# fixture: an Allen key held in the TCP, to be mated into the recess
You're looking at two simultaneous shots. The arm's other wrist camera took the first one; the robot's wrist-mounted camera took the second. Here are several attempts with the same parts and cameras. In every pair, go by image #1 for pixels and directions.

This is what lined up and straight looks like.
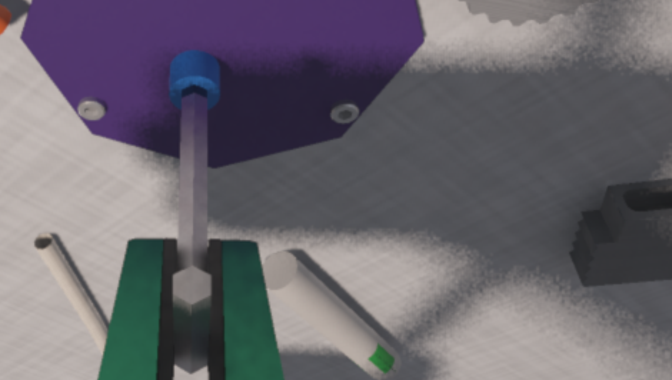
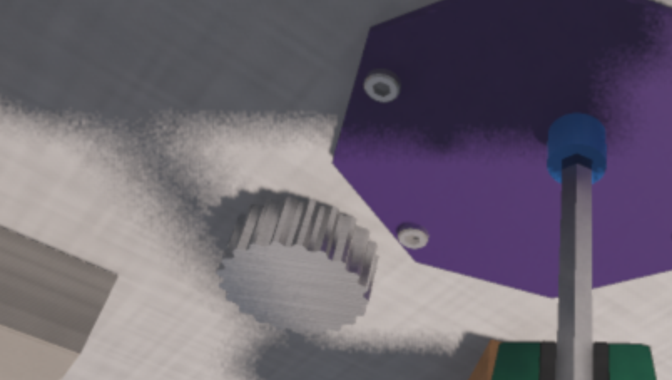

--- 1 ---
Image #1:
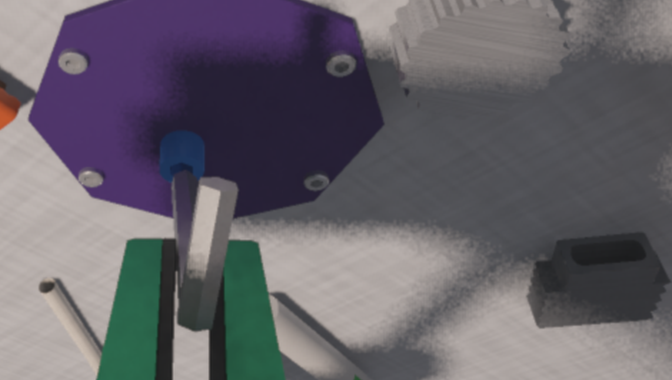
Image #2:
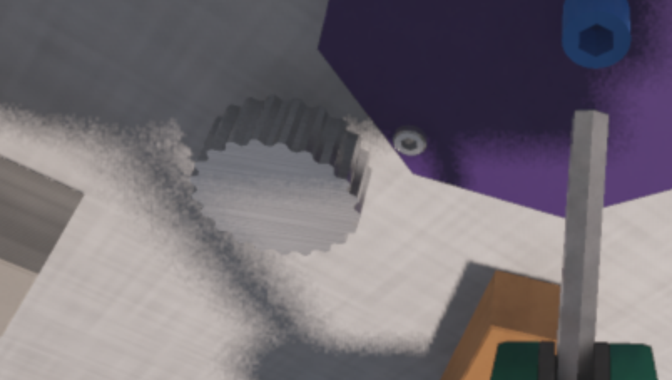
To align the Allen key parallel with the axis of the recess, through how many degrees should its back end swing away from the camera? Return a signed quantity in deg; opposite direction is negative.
32
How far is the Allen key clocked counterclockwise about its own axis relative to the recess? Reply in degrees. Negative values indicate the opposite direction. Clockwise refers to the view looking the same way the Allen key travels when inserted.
-9
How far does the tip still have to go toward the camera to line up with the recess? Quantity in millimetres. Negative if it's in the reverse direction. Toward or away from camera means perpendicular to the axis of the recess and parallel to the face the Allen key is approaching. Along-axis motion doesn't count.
-7.6
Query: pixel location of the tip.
(184, 181)

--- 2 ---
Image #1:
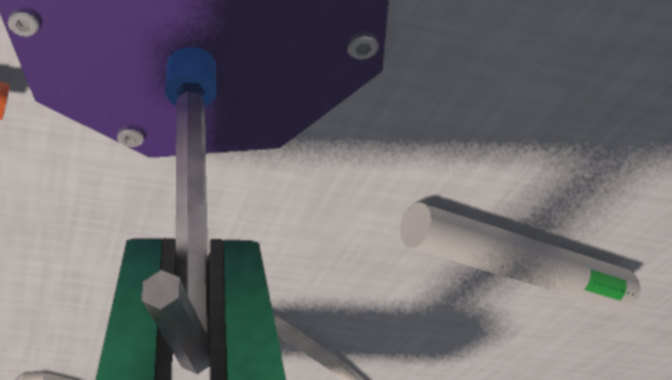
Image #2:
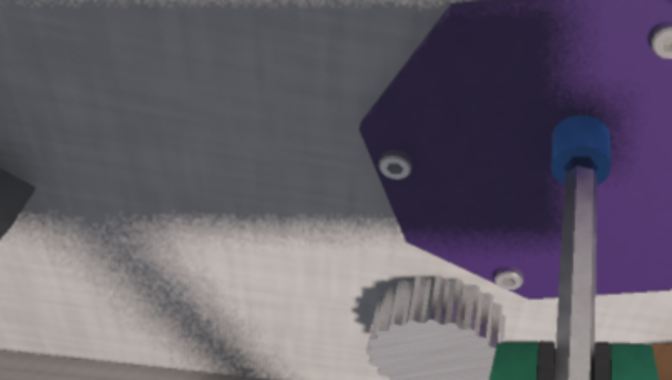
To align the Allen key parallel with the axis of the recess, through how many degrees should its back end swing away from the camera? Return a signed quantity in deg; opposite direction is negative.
-1
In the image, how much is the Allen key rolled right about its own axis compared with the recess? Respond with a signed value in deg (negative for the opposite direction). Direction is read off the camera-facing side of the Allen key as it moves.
16
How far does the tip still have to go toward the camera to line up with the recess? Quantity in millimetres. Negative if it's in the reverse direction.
0.1
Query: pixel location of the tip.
(190, 100)

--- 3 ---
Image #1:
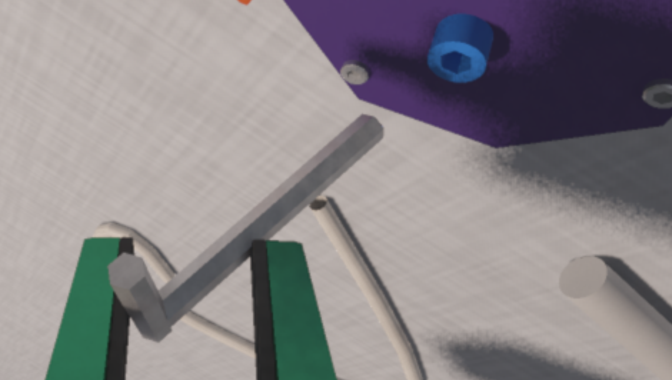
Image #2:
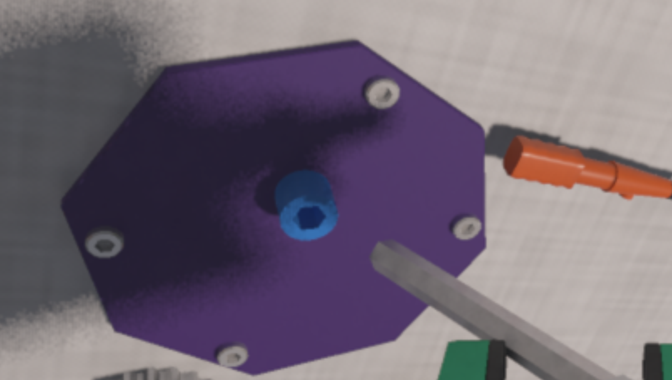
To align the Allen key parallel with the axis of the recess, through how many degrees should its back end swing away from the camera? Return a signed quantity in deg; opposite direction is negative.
-7
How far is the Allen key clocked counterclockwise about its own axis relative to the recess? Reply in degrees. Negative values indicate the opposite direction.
-12
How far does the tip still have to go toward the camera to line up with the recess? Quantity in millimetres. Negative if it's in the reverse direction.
3.0
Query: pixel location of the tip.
(374, 124)

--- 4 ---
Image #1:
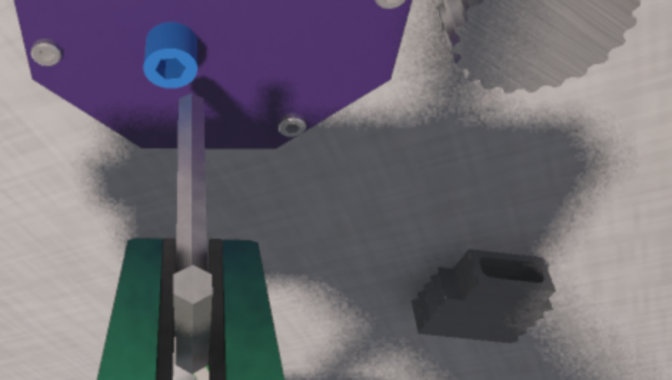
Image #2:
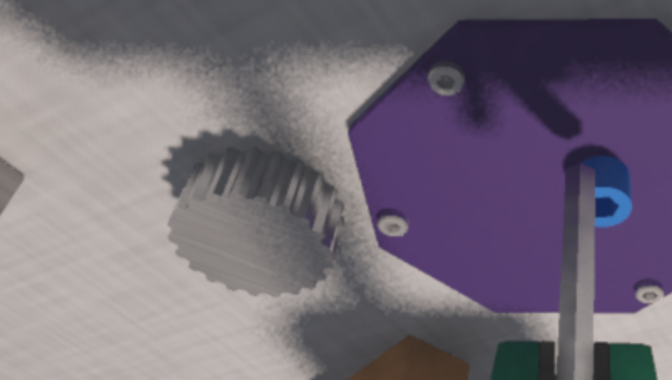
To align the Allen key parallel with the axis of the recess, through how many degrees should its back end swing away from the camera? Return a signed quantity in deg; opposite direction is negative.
0
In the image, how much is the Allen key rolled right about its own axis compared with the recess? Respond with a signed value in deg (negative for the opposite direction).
-22
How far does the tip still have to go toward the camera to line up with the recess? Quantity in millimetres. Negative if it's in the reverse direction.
9.4
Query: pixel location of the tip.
(191, 102)

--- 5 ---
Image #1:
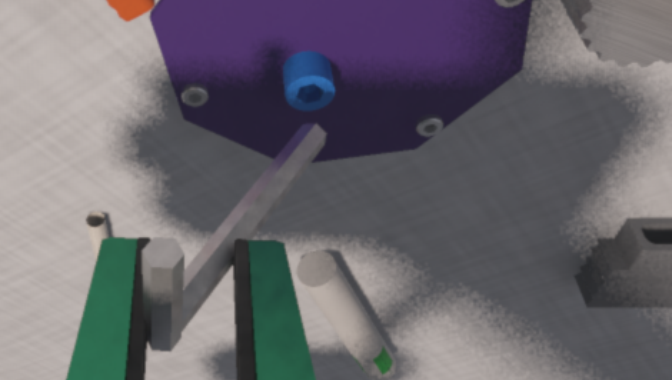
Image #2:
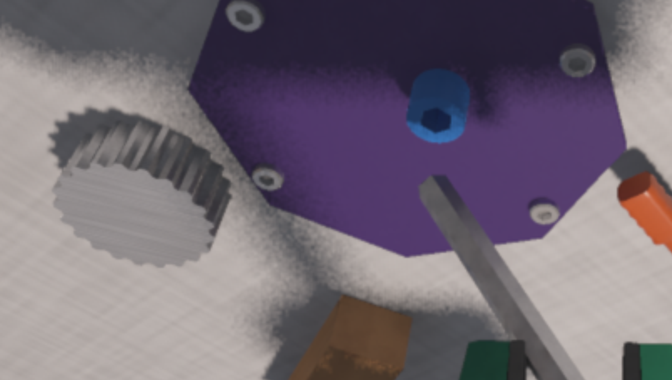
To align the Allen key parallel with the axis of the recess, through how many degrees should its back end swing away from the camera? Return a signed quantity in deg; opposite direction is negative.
13
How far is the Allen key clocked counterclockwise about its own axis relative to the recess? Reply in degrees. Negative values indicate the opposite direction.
9
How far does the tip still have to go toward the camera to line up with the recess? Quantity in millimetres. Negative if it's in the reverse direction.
-2.6
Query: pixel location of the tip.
(314, 133)
